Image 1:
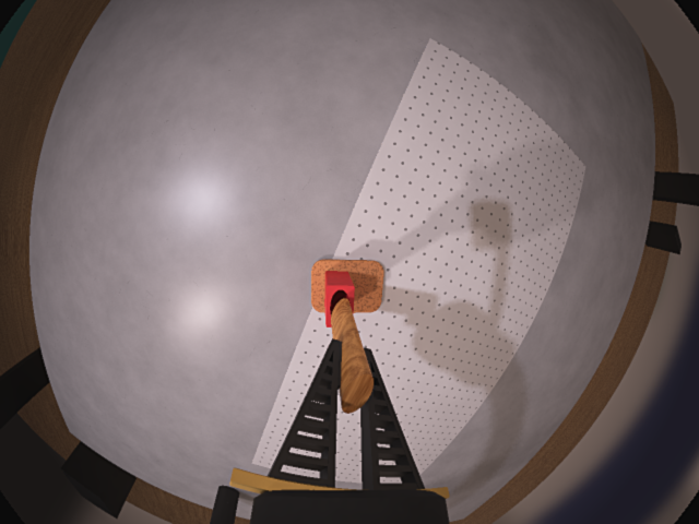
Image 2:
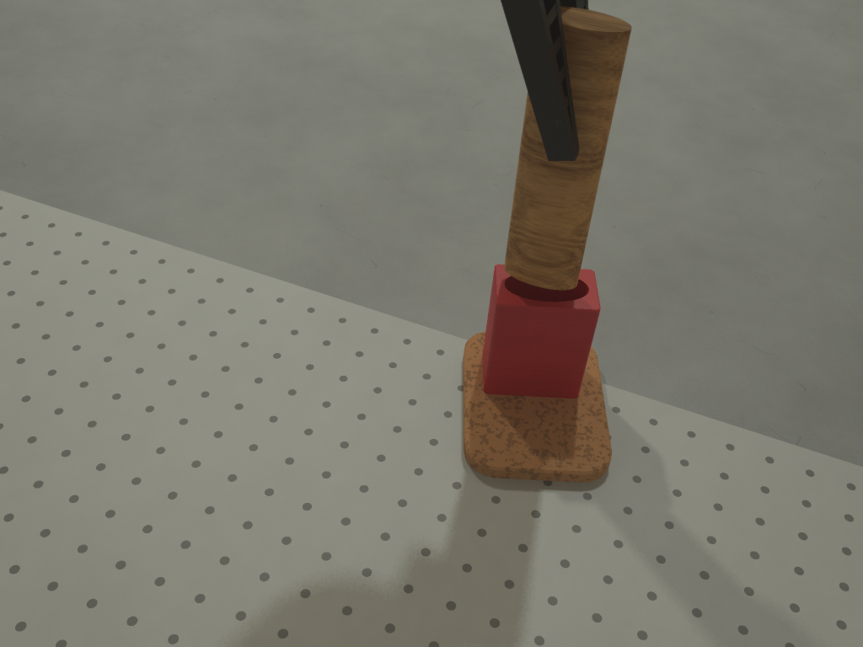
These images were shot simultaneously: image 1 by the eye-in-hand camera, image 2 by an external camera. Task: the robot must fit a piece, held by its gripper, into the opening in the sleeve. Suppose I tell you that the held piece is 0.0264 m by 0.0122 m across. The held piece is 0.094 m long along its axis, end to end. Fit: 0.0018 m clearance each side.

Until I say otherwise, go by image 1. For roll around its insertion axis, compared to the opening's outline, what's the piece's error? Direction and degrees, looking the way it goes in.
Clockwise 18.9°
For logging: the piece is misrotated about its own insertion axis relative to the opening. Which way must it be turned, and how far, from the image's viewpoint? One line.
counterclockwise 18.9 degrees
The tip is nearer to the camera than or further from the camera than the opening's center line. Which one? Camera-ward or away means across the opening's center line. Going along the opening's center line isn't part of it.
further
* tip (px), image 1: (340, 313)
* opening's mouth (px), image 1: (340, 307)
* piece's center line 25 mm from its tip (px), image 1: (343, 328)
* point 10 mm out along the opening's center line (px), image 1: (341, 312)
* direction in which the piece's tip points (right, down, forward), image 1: [-0.11, -0.23, 0.97]
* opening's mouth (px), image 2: (546, 286)
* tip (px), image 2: (540, 275)
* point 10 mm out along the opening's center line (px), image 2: (550, 264)
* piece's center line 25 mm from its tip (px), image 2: (550, 218)
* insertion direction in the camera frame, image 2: [-0.06, 0.72, 0.69]
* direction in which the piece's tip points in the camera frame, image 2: [-0.05, 0.72, 0.70]
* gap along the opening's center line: 4.8 mm
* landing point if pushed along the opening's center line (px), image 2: (538, 285)
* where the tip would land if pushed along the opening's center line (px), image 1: (339, 310)
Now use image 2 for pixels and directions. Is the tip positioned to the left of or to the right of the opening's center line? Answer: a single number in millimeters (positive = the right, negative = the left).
-2.9
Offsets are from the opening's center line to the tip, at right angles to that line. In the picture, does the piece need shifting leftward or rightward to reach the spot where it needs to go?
It needs shifting rightward.
